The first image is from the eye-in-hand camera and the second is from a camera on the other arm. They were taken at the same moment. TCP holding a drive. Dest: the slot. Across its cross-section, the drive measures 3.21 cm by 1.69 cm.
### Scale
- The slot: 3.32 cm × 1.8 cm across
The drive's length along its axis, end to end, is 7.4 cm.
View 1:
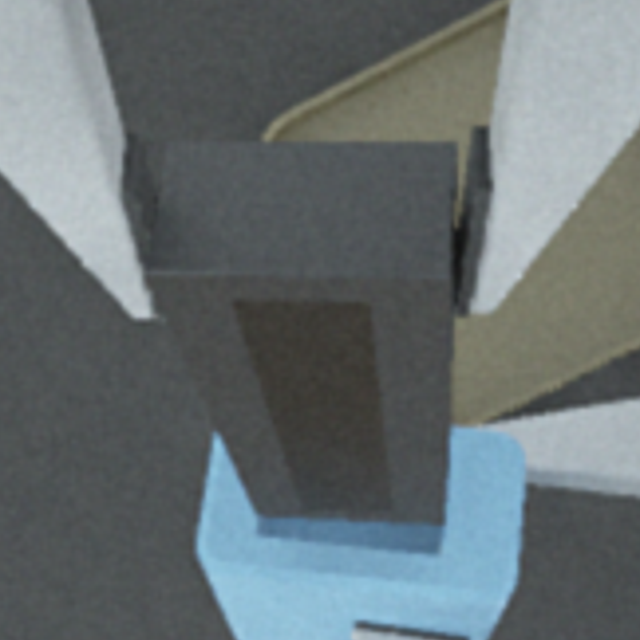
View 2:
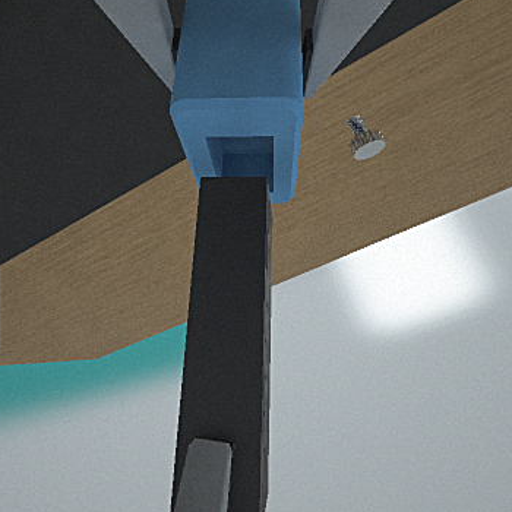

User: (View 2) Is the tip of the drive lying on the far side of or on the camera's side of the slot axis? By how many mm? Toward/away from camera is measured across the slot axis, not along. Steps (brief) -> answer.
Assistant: View 2: tip at (240, 199), slot at (243, 167)
View 1: tip at (353, 475), slot at (353, 499)
Let g be the gap along the axis, d the offset away from view 2's camera, and s the offset to the right in view 2
s ≈ -0.4 mm
In view 2 it looks 9.1 mm out along the axis: 0.87 g + 0.49 d = 9.1
In view 1 it looks 0.0 mm across the axis (right is positive): -0.98 d - 0.22 s = 0.0
Solving: g = 10.4 mm, d = 0.1 mm
Answer: 0.1 mm to the far side
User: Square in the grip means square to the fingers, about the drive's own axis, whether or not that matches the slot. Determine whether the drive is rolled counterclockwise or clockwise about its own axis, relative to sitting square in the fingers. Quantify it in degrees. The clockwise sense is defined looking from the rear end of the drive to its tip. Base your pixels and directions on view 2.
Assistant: 5° clockwise
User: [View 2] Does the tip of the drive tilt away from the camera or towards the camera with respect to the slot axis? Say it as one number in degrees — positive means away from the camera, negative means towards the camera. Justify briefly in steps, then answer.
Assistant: If it were straight, the drive would be seen about 65° from end-on
It's seen about 69° from end-on
Its rear end leans 69 - 65 = 4° away from the camera, so its tip points towards the camera
Answer: -4
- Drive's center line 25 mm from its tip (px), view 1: (341, 410)
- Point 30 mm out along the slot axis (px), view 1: (353, 430)
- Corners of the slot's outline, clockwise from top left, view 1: (269, 444), (451, 462), (441, 556), (255, 536)
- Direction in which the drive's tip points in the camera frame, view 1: [0.12, 0.31, 0.94]
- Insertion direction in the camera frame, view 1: [0.05, 0.29, 0.96]
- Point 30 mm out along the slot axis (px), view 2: (239, 266)
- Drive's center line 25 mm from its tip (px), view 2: (236, 287)
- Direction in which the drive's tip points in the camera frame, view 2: [0.05, -0.93, 0.37]
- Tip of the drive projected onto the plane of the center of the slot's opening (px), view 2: (242, 167)
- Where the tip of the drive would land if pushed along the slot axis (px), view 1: (353, 497)
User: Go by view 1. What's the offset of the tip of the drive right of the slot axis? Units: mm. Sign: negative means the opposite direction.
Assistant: 0.0
